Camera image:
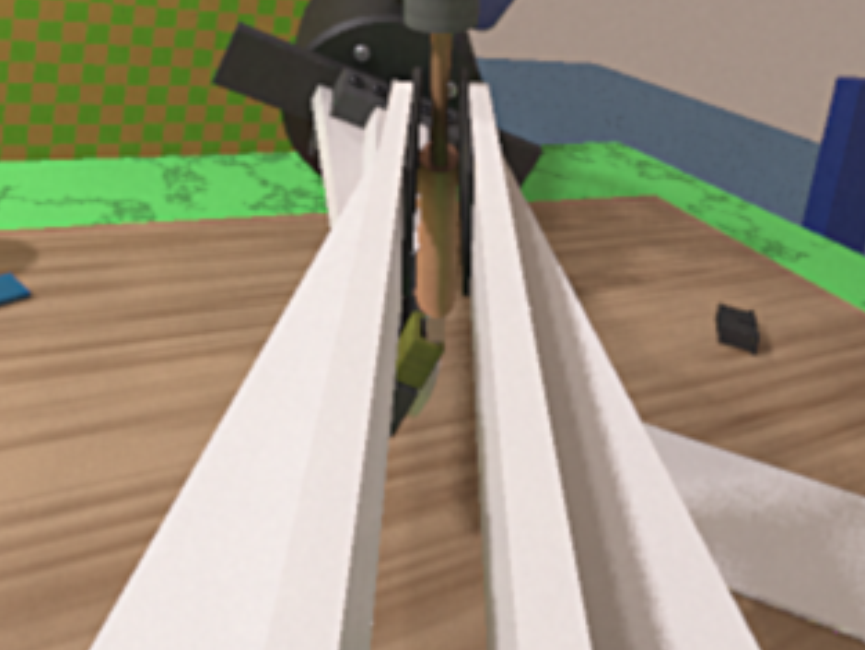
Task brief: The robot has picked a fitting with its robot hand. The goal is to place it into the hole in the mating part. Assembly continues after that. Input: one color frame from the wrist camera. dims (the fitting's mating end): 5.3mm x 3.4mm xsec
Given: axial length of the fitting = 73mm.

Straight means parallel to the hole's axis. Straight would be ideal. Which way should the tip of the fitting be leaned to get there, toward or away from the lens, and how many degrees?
Toward the lens, 11°

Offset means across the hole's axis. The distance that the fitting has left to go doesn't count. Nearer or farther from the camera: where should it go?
farther

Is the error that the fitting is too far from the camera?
No

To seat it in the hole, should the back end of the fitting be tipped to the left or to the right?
right
